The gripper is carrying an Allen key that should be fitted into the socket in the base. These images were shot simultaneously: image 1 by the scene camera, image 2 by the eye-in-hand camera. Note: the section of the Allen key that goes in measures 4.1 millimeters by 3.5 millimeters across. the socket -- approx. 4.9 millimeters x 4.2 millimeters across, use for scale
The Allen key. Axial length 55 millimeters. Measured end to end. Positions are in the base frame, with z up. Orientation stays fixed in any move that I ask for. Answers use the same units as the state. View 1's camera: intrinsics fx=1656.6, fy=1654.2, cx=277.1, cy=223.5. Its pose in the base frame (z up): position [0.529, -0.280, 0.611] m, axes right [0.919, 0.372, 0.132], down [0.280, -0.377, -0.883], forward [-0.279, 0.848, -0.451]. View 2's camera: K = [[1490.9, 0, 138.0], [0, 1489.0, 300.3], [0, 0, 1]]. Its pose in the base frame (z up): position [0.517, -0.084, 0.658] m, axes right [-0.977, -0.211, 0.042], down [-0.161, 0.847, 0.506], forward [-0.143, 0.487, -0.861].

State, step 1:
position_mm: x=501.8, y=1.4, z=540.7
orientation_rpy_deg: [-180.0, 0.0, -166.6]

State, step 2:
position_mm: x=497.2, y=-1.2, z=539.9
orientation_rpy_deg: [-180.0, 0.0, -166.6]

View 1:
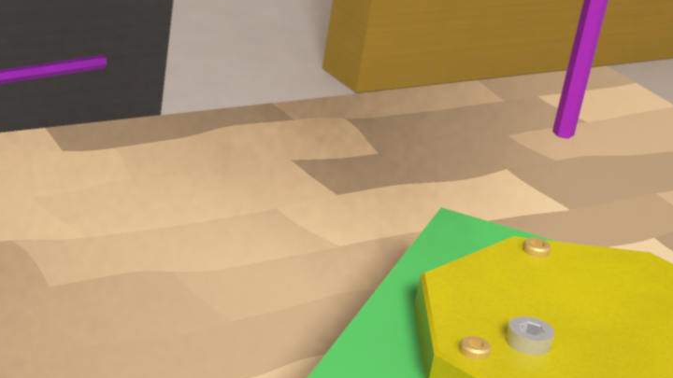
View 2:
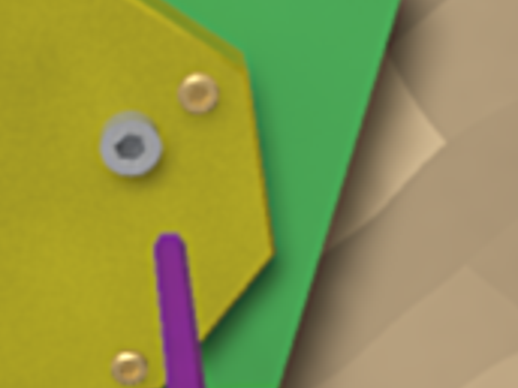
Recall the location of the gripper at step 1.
x=501.8, y=1.4, z=540.7
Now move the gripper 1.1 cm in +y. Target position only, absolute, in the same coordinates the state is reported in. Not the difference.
x=497.2, y=9.8, z=539.9
